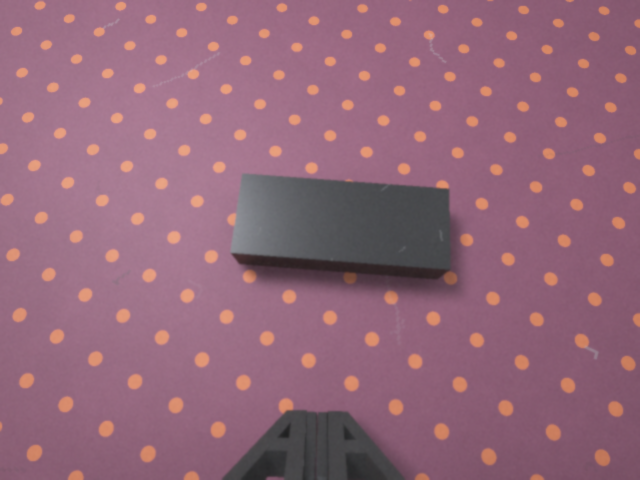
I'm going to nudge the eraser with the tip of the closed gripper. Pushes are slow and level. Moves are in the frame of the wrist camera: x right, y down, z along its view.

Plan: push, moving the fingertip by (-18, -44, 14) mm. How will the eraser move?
It slides, and turns clockwise by about 20° (seen from above).

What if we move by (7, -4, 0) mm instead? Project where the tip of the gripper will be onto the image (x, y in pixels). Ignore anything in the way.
(348, 402)
